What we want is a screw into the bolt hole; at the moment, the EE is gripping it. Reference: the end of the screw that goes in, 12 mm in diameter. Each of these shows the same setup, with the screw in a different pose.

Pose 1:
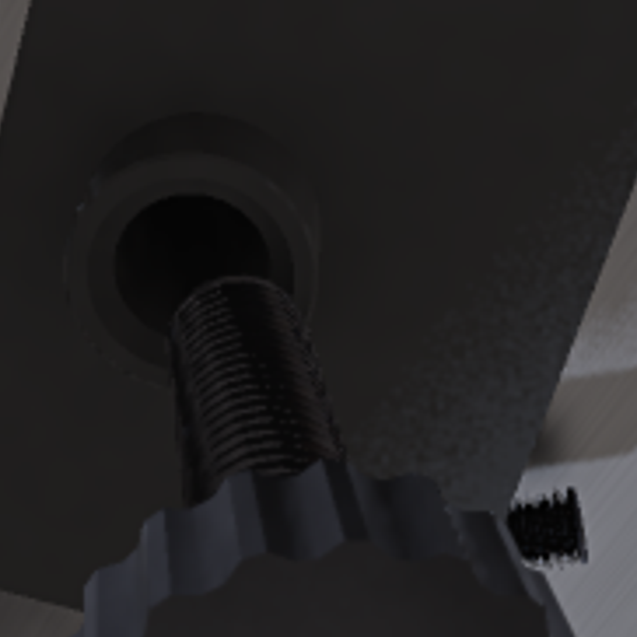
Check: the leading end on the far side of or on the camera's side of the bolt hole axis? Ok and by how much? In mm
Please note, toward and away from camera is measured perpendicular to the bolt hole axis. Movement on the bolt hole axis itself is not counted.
Far side, 4.3 mm
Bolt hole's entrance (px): (190, 277)
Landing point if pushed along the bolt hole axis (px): (237, 333)
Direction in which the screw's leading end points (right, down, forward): [-0.12, -0.34, 0.93]

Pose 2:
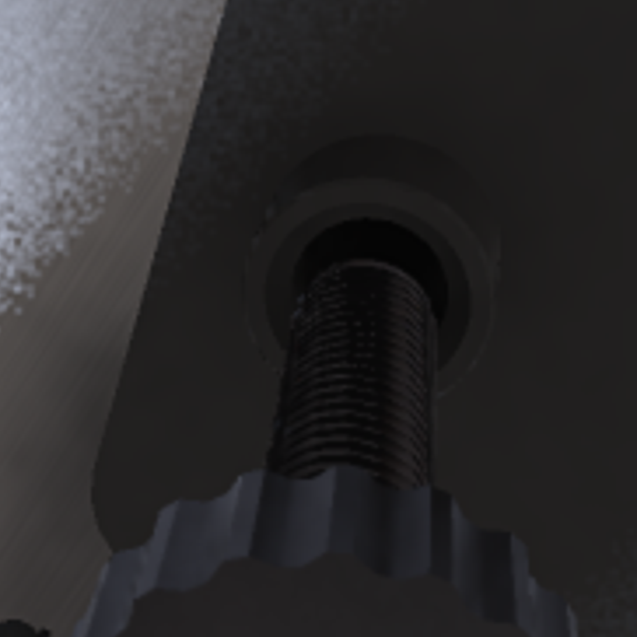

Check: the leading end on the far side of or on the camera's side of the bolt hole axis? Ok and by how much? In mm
Far side, 1.7 mm
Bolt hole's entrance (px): (367, 300)
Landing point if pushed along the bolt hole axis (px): (364, 319)
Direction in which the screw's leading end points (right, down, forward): [0.07, -0.37, 0.93]

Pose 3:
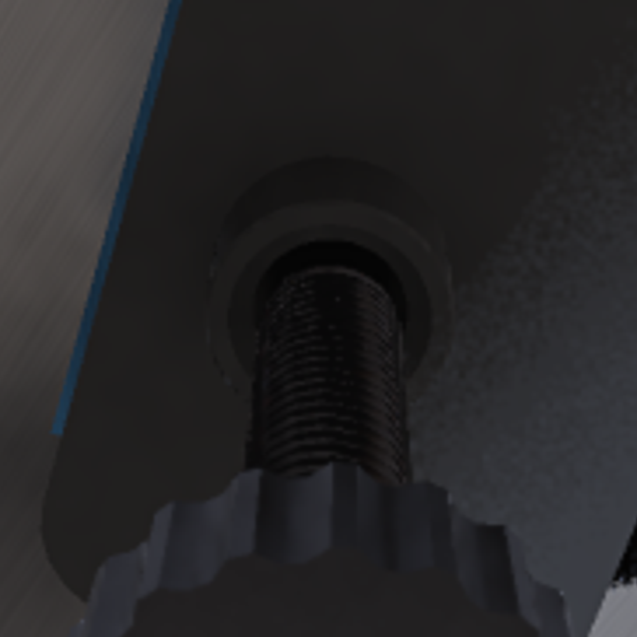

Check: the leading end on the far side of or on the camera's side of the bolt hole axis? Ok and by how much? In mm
0.0 mm
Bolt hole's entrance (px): (329, 321)
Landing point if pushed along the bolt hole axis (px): (329, 321)
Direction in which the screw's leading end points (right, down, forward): [0.02, -0.36, 0.93]

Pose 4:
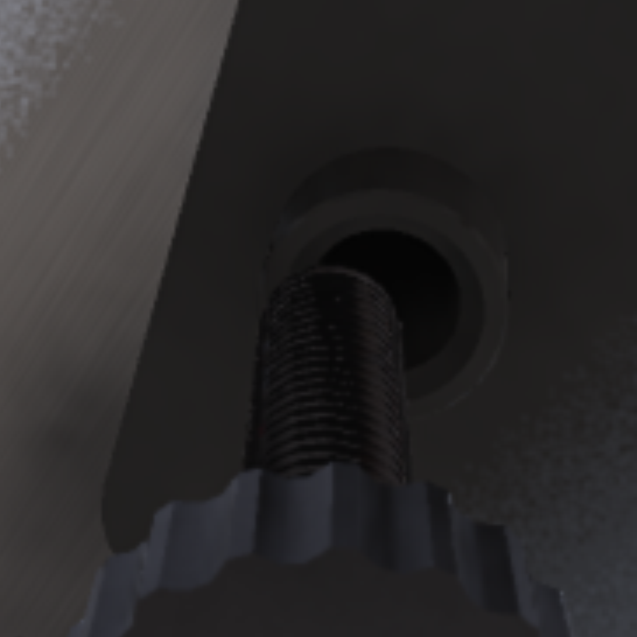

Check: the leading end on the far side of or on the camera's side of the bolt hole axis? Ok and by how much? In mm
Far side, 1.4 mm
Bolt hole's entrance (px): (381, 311)
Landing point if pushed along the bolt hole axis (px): (331, 318)
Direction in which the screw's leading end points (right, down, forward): [0.02, -0.36, 0.93]

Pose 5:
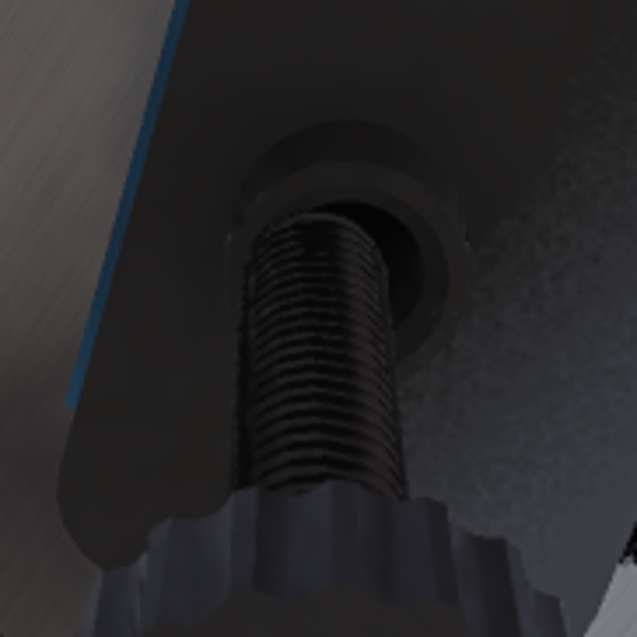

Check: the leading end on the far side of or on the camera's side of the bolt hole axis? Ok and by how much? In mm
Camera's side, 2.2 mm
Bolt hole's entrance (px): (347, 282)
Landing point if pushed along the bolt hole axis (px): (314, 257)
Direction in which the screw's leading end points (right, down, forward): [0.00, -0.45, 0.89]

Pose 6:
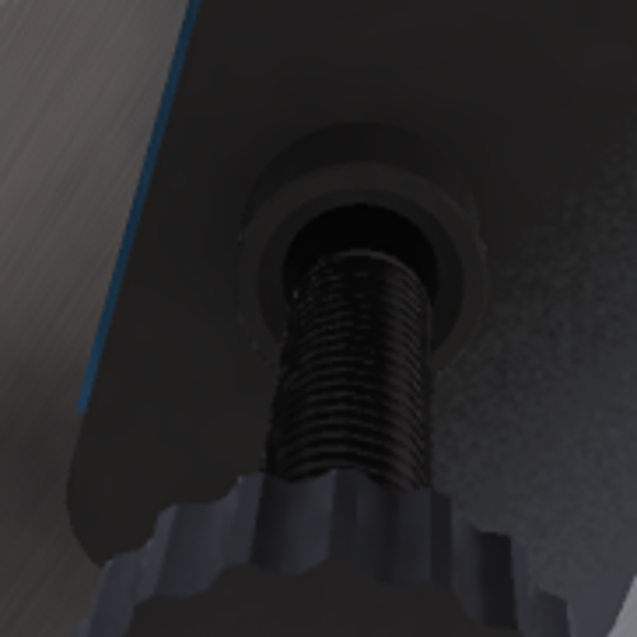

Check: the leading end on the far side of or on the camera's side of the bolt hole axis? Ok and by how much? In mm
Far side, 1.9 mm
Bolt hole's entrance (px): (360, 286)
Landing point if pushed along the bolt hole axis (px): (360, 307)
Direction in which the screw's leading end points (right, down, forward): [0.07, -0.38, 0.92]

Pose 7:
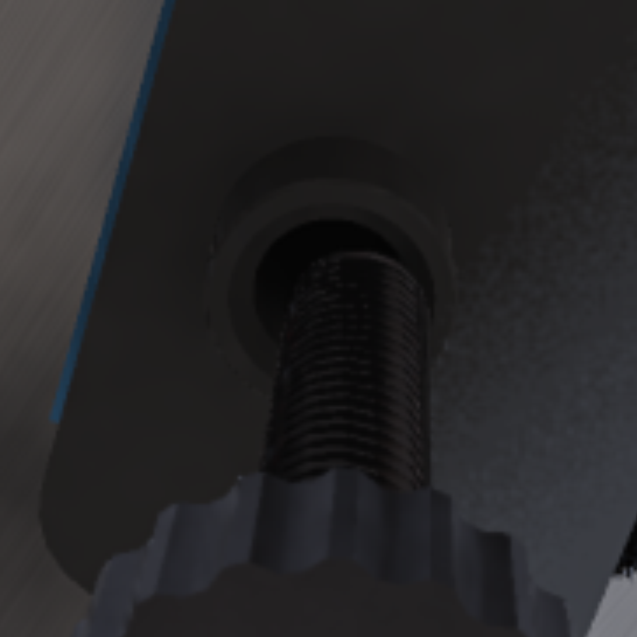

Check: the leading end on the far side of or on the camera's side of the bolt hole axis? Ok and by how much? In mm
Far side, 0.8 mm
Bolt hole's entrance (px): (331, 301)
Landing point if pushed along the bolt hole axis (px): (358, 310)
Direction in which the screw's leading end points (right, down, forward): [0.06, -0.38, 0.92]

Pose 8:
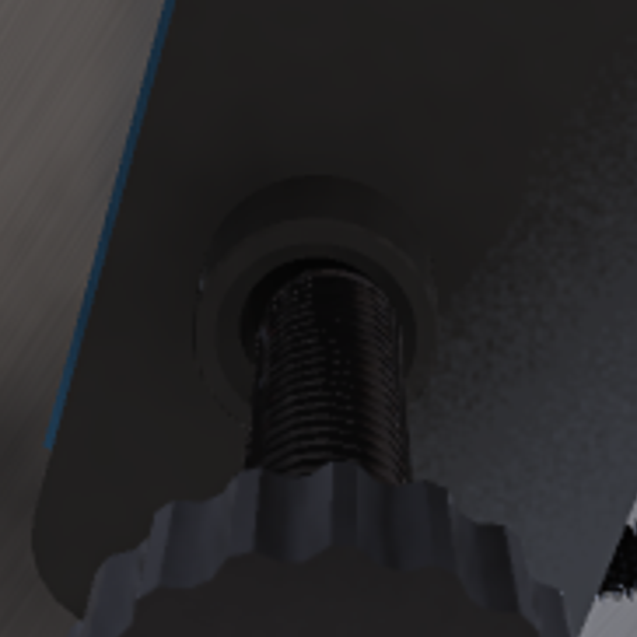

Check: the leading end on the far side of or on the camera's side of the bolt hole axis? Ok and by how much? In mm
Camera's side, 1.7 mm
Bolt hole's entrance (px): (315, 338)
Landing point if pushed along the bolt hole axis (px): (329, 319)
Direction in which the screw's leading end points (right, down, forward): [0.02, -0.35, 0.94]
